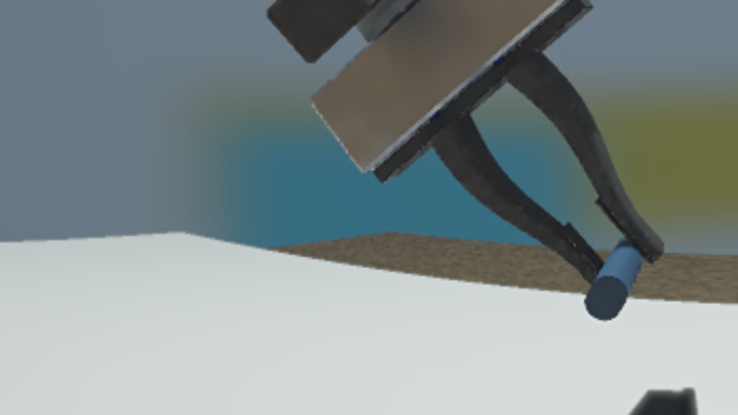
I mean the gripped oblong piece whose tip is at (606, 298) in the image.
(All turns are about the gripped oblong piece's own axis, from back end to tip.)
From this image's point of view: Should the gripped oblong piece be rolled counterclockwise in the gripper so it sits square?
No
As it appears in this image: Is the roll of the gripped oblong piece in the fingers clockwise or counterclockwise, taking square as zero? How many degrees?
Counterclockwise, 19°
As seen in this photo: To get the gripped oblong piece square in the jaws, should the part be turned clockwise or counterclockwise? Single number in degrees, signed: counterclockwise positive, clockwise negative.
-19
